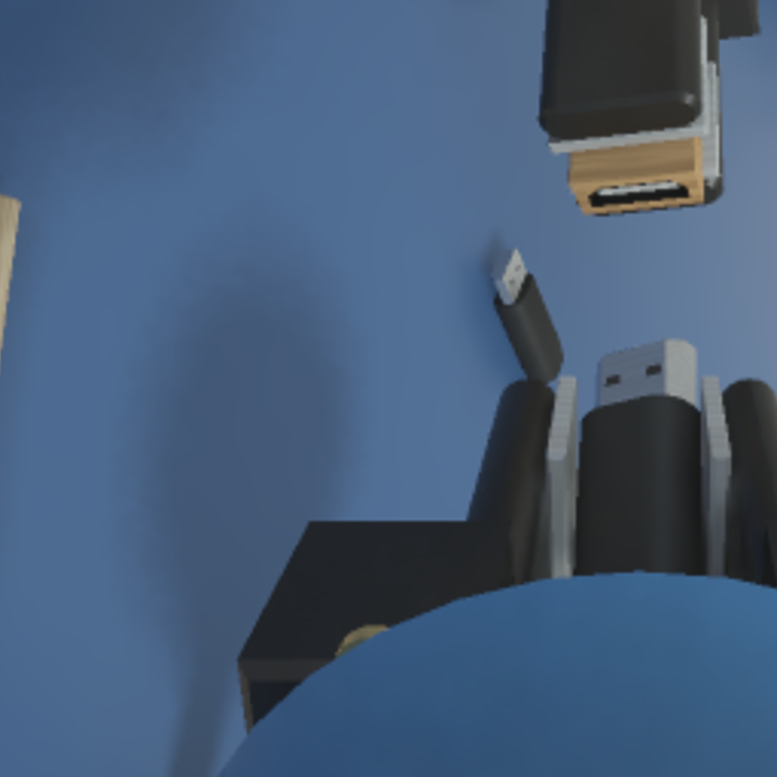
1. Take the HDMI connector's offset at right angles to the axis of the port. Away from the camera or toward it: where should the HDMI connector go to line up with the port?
Toward it

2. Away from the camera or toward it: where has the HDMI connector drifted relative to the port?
Away from it

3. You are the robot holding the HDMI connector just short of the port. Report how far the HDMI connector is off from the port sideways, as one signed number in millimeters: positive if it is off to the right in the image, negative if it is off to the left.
+1 mm

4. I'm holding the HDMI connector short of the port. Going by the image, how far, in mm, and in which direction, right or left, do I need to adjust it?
1 mm, left

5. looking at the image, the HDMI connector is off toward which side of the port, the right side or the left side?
the right side

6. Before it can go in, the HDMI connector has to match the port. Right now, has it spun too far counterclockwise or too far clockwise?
counterclockwise
